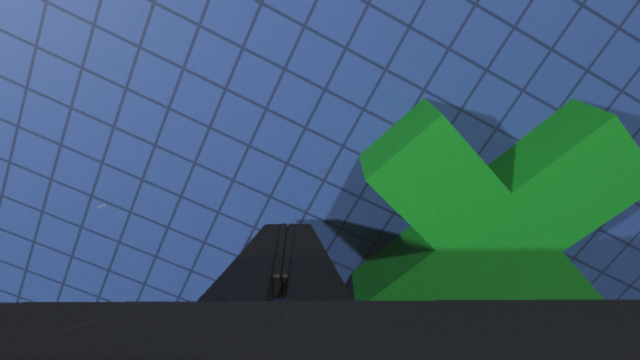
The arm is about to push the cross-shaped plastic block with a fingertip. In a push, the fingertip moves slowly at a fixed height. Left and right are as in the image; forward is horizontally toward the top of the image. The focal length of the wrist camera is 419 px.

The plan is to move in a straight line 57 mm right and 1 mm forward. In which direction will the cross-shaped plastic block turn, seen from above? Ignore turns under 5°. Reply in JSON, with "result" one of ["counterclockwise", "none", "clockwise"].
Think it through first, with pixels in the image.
The push goes from (288, 233) to (471, 231).
In the image, it goes mostly right.
The center of mass is at (486, 233).
The push's line passes through the center of mass.
Pushing right, through the center of mass, slides it with almost no turn.
Answer: {"result": "none"}
